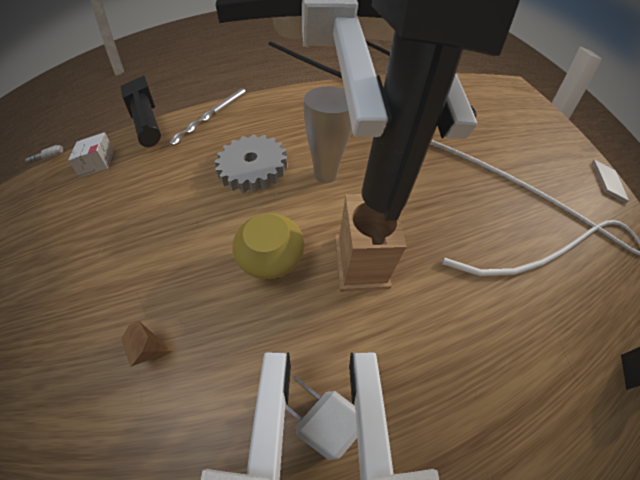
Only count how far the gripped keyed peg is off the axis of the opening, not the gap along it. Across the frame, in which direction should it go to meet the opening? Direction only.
left
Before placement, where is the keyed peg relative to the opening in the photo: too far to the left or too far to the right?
It's too far to the right.
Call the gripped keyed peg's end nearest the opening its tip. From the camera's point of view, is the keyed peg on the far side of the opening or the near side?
The far side
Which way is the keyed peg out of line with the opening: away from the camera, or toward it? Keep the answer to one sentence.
It is out of line away from the camera.
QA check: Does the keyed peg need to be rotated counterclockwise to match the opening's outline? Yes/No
No
